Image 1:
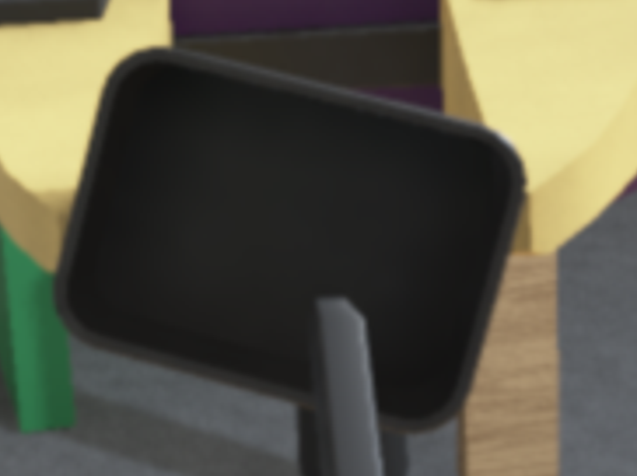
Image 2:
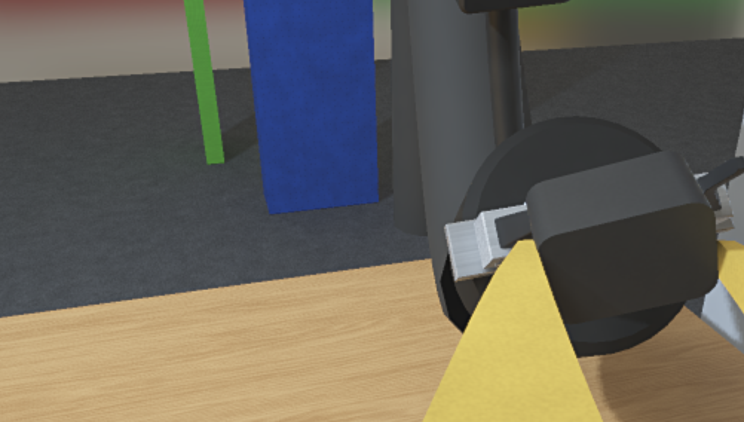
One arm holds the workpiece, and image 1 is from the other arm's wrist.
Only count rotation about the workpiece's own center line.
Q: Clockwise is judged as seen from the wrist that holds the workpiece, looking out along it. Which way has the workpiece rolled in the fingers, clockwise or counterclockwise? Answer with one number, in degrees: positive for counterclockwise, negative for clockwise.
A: +17

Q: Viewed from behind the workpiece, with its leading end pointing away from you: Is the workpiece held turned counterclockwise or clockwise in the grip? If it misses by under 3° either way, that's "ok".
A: counterclockwise

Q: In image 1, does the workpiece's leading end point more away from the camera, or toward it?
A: toward

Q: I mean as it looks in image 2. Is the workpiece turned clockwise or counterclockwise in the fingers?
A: counterclockwise
